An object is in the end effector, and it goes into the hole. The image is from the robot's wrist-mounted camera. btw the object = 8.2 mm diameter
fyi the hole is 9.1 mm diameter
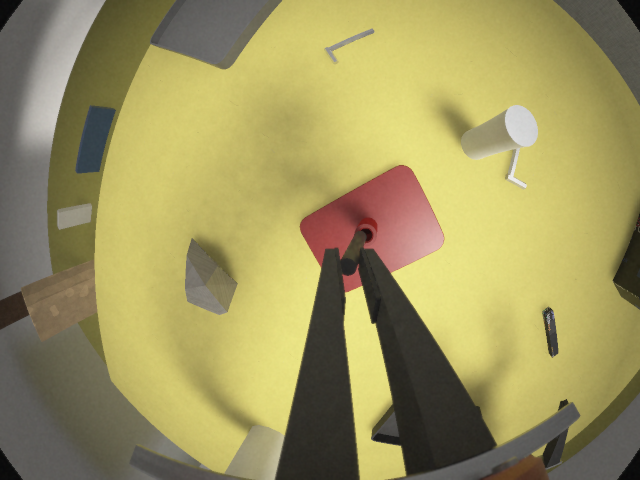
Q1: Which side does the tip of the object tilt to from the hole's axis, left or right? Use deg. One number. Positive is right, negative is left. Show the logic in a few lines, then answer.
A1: Tip at [360, 236]
50 mm back along its center line: [350, 260]
If it were straight, that would be at [350, 259]
The difference has a component of 0.6 px left
At about 2.12 px/mm, that's 0.6 / 2.12 = 0.3 mm
Its tail end leans asin(0.3 / 50) = 0° that way
So: 0

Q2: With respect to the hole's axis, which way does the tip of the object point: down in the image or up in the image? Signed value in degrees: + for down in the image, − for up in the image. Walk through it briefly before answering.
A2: Tip at [360, 236]
50 mm back along its center line: [350, 260]
If it were straight, that would be at [350, 259]
The difference has a component of 1.3 px down in the image
At about 2.03 px/mm, that's 1.3 / 2.03 = 0.6 mm
Its tail end leans asin(0.6 / 50) = 1° that way, so its tip points up in the image
So: -1

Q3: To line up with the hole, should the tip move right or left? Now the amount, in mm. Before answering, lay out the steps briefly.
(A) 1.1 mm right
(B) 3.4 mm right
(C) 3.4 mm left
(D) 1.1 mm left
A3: Tip at [360, 236], hole at [365, 235]
Gap along the axis ≈ 0.2 mm
Pushed straight in, it lands at [360, 236]
Its miss has a component of 5.1 px left
Scale that way ≈ 1.49 px/mm
Offset = 5.1 / 1.49 = 3.4 mm
So: B

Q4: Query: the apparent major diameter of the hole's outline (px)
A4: 14

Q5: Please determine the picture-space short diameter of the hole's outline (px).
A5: 13

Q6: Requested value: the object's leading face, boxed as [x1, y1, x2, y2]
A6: [354, 230, 366, 242]

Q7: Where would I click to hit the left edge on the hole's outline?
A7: [358, 234]

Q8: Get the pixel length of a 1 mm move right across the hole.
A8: 1.5

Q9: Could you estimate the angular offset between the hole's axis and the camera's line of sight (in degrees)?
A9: 13

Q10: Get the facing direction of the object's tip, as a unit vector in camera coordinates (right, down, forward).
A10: [0.26, -0.24, 0.94]
